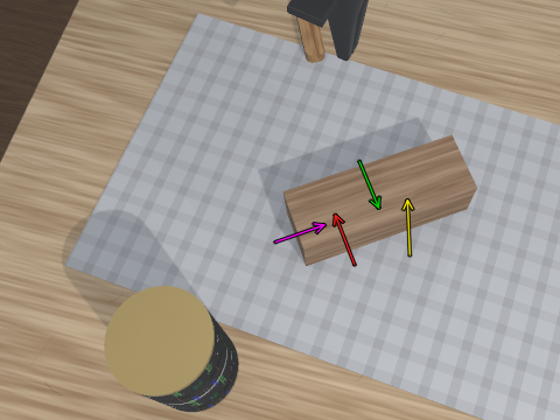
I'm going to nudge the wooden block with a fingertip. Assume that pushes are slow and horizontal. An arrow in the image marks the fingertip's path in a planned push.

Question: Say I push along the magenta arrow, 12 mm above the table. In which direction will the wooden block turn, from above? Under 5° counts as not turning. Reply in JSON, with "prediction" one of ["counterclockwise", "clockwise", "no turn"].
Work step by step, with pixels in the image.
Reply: The push goes from [275, 242] to [324, 225].
In the image, it goes mostly right.
The center of mass is at [378, 200]. Projected to the push's height, it's at [377, 206].
The push's line passes through the center of mass.
Pushing right, through the center of mass, slides it with almost no turn.
Answer: {"prediction": "no turn"}
